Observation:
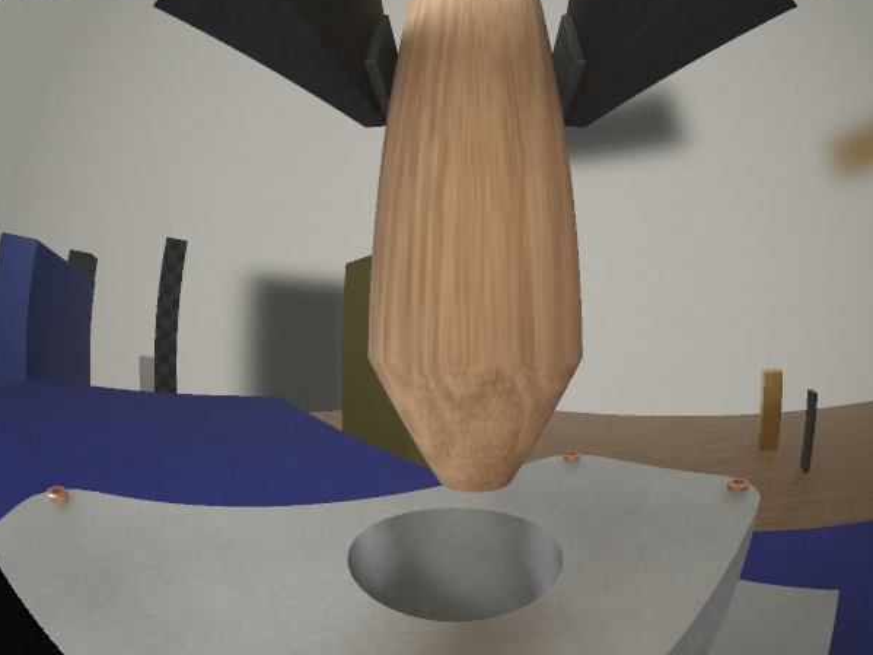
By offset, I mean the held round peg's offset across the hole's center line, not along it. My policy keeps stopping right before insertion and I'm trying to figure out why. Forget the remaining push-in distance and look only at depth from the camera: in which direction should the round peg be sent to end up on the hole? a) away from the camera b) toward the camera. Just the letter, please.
b
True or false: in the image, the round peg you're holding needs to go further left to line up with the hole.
True
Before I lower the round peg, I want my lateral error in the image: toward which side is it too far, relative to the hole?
The right.
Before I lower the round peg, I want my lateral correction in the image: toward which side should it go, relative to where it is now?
The left.
